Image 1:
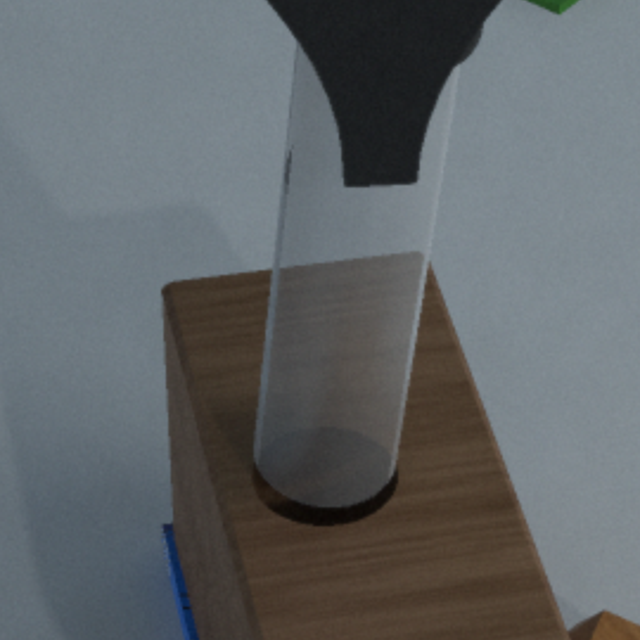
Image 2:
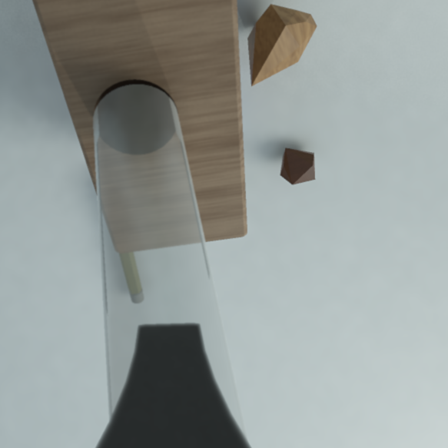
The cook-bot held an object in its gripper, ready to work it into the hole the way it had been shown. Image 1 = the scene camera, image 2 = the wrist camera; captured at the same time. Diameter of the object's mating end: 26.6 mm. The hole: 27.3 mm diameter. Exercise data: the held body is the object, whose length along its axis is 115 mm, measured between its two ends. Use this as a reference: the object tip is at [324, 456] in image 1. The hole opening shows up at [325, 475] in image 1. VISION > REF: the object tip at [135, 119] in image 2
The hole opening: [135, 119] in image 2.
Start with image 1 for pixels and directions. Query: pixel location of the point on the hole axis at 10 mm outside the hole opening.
[325, 435]

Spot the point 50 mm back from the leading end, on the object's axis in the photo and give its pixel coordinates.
[349, 267]

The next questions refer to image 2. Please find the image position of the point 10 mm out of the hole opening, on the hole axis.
[135, 136]

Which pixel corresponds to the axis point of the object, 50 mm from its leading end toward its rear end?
[152, 243]

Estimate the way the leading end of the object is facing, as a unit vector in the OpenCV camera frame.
[-0.12, -0.80, 0.59]

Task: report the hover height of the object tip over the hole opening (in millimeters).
3 mm

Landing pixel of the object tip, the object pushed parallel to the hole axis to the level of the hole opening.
[135, 114]

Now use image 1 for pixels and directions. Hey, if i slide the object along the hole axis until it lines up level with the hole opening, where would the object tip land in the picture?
[324, 468]

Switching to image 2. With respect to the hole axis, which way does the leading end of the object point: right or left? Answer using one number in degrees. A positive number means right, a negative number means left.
-5

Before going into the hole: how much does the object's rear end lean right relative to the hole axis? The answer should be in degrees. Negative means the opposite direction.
+5

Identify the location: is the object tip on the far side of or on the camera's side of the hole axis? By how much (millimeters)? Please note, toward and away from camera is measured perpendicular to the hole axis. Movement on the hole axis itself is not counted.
Camera's side, 2 mm

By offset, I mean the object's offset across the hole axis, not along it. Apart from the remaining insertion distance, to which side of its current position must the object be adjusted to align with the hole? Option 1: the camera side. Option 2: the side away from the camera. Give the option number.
2

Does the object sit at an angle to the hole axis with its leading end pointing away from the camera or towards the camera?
Towards

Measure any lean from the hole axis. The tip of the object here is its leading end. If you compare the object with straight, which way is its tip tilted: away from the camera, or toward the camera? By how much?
Toward the camera, 6 degrees

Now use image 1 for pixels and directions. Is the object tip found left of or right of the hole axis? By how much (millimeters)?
0 mm
